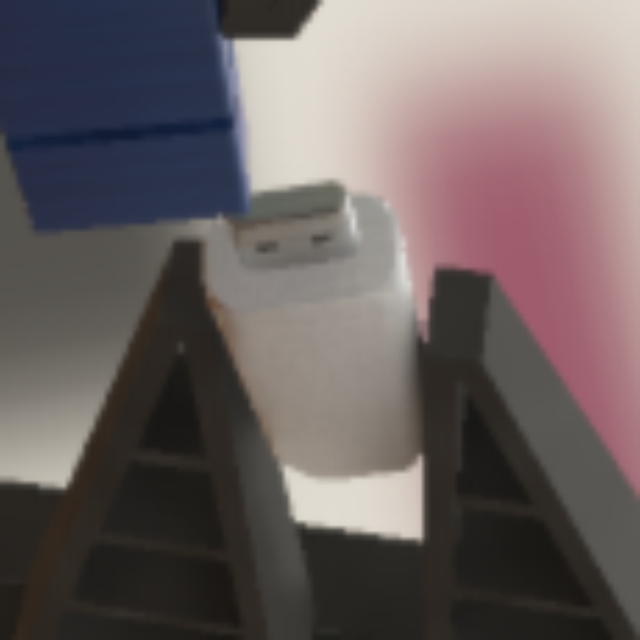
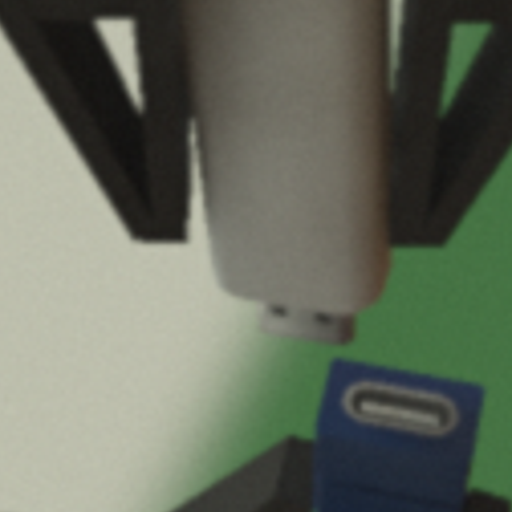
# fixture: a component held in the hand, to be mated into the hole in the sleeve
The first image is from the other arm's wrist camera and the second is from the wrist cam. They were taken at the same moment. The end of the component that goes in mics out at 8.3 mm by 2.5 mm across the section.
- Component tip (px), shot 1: (284, 202)
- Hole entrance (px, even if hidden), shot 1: (140, 174)
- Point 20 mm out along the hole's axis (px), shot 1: (182, 350)
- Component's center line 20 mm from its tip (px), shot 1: (325, 331)
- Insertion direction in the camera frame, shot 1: [-0.16, -0.65, -0.74]
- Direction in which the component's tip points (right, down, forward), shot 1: [-0.22, -0.53, -0.82]
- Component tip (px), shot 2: (306, 331)
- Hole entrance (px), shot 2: (400, 408)
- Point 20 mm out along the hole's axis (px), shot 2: (414, 270)
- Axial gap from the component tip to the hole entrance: 6.5 mm
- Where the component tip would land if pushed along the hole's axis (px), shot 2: (307, 372)
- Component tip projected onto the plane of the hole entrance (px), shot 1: (275, 138)
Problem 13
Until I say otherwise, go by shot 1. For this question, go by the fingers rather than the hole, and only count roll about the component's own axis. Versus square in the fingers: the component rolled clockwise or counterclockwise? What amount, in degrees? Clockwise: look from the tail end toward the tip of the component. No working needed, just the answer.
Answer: 14° clockwise
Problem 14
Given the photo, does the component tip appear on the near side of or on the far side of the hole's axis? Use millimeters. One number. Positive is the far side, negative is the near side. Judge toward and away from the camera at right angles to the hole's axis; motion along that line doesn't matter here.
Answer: 0.7
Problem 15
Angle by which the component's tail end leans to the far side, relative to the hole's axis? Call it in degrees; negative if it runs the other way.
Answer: 8
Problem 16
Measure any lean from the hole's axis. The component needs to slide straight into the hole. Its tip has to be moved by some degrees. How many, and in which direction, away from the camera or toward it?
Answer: 8 degrees, away from the camera.
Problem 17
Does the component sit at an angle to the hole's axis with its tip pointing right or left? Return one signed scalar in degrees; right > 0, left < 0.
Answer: -5
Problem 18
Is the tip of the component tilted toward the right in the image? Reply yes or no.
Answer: no
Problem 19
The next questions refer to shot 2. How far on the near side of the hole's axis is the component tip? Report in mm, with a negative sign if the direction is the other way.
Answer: -3.2
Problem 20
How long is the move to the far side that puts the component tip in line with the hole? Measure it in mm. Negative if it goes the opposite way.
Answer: -3.2
